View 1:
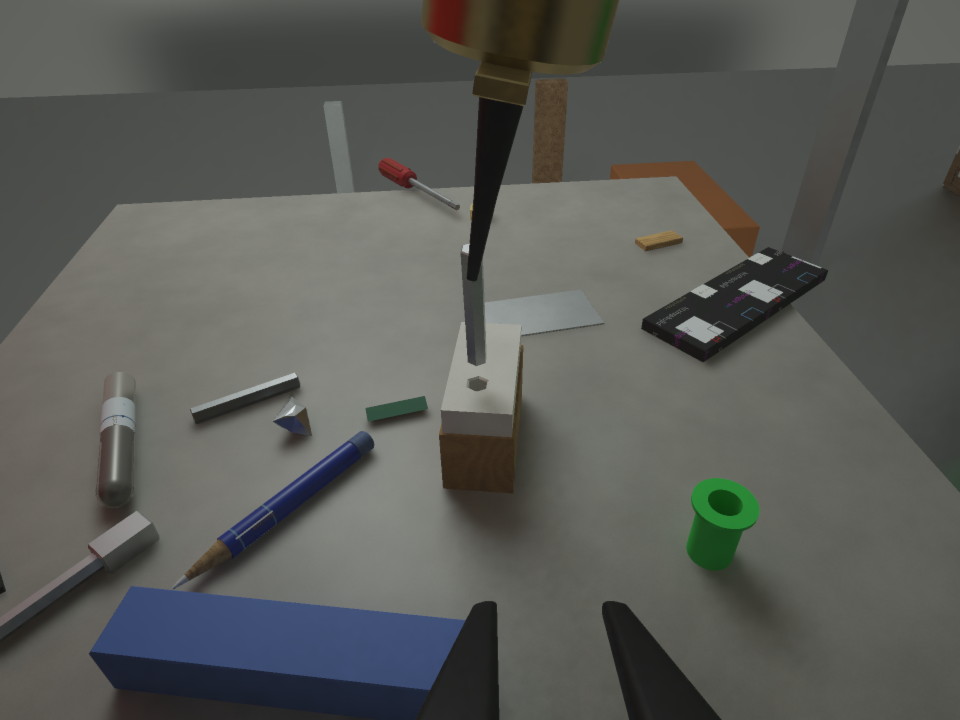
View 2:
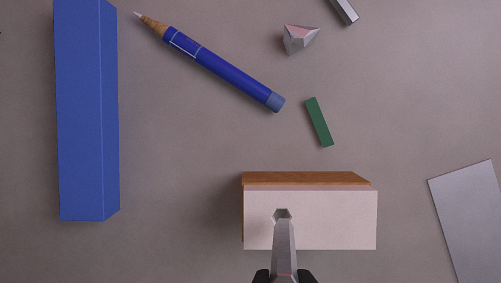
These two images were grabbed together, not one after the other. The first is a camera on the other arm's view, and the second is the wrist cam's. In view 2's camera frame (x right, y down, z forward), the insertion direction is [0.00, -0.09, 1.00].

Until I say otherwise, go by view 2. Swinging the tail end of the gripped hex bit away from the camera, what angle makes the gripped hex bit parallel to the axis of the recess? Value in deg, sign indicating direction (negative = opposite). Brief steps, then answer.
If it were straight, the gripped hex bit would be seen about 20° from end-on
It's seen about 18° from end-on
Its tail end leans 20 - 18 = 2° closer to the camera, so its tip points farther from the camera
=> 2
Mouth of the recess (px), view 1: [477, 383]
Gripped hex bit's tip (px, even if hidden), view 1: [477, 360]
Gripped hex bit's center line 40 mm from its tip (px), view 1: [473, 291]
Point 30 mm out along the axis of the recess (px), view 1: [476, 332]
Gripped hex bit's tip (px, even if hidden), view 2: [283, 226]
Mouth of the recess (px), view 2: [281, 217]
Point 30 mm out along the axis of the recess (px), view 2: [287, 237]
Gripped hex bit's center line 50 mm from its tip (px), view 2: [284, 271]
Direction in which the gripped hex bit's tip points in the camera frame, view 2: [0.09, -0.08, 0.99]
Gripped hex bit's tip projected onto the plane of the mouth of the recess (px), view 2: [281, 217]
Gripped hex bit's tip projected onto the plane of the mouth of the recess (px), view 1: [477, 383]
